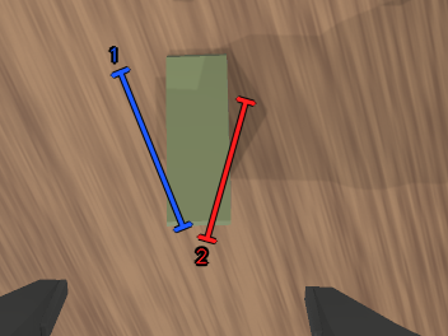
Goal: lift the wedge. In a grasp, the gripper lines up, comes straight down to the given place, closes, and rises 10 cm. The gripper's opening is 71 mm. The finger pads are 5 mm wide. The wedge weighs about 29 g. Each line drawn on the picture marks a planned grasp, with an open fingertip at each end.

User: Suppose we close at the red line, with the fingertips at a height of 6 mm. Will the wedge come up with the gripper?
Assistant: No
